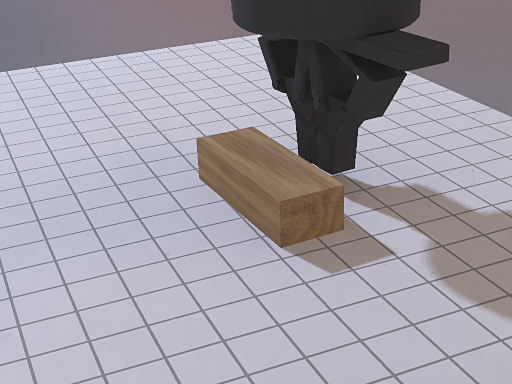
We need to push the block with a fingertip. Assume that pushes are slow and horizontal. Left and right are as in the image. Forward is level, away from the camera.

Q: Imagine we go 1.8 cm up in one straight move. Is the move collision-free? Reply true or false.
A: true
